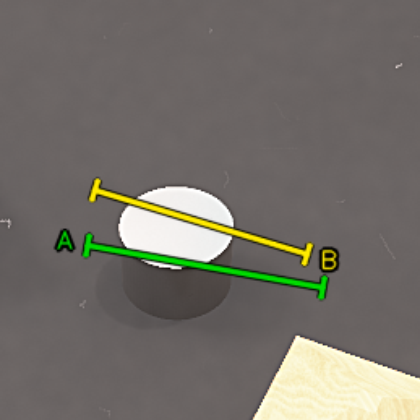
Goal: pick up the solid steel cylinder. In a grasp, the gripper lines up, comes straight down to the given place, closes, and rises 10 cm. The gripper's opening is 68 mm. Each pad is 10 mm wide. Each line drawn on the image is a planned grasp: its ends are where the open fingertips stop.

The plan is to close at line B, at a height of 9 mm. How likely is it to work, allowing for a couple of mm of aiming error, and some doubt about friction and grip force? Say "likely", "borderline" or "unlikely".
unlikely
